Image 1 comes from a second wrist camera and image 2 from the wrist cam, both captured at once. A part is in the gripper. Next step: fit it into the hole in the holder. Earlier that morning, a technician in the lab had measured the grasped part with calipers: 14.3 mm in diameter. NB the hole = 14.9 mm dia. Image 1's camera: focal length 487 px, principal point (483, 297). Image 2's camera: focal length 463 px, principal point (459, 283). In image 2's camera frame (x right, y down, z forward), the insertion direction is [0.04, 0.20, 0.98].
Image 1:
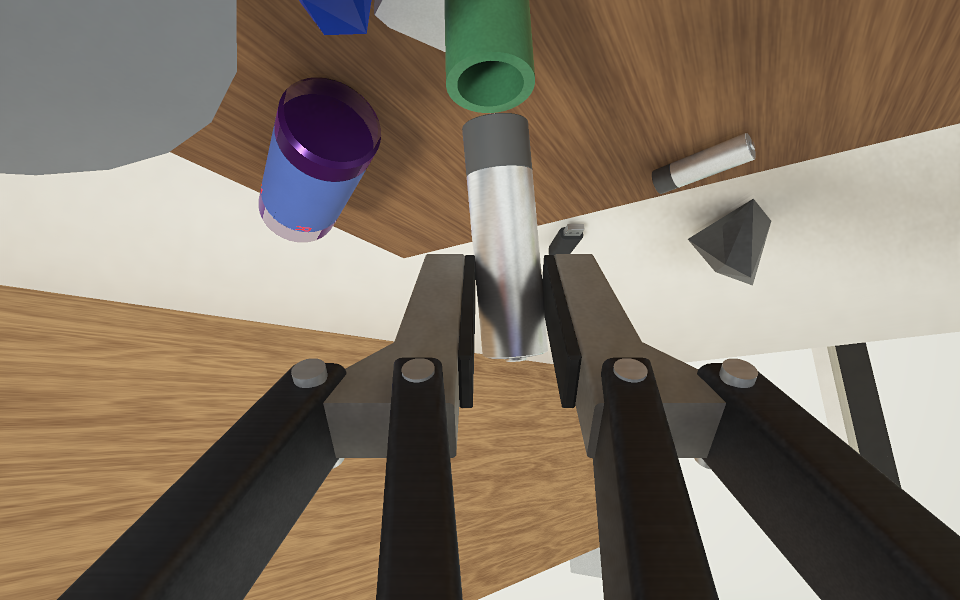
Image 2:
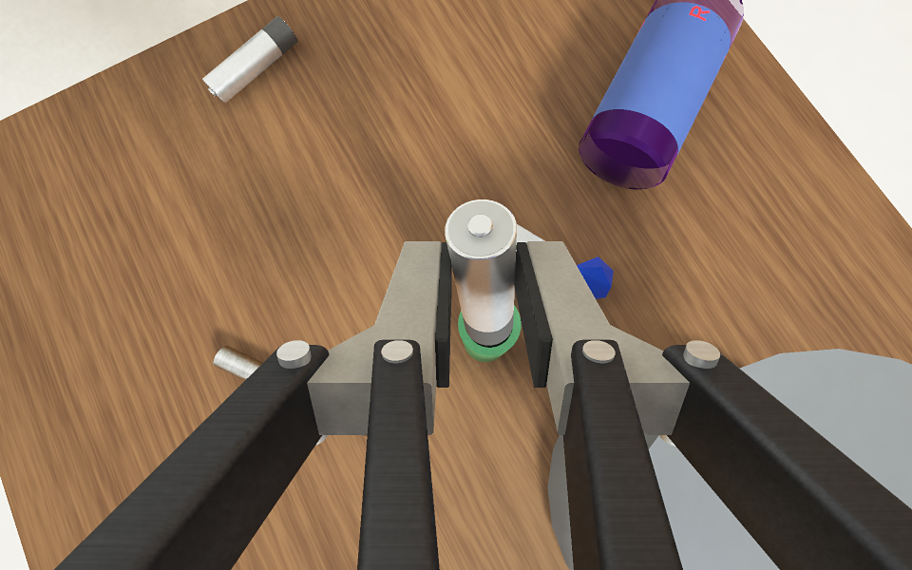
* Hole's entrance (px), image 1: (490, 85)
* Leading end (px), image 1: (494, 124)
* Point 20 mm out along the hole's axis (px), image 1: (494, 164)
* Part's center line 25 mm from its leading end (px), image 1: (505, 239)
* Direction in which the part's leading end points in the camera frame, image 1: [-0.09, -1.00, -0.01]
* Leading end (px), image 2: (488, 322)
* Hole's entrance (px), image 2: (489, 323)
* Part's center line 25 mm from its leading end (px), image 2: (485, 284)
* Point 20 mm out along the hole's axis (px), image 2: (491, 315)
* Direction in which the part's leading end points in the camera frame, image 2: [0.09, 0.45, 0.89]
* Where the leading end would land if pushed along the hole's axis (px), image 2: (487, 326)
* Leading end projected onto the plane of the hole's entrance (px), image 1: (492, 82)
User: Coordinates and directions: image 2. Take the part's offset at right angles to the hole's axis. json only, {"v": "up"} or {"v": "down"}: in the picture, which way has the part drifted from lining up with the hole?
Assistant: {"v": "down"}
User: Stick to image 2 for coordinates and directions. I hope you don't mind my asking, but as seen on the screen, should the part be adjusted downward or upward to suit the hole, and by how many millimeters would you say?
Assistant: Upward, 0.8 mm
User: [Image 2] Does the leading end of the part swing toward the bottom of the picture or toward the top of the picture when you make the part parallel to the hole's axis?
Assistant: Up
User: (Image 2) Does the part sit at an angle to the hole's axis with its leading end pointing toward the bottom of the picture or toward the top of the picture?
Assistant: Down
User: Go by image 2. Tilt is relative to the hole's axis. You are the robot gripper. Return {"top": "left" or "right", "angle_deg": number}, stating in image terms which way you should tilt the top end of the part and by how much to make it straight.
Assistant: {"top": "right", "angle_deg": 3.1}
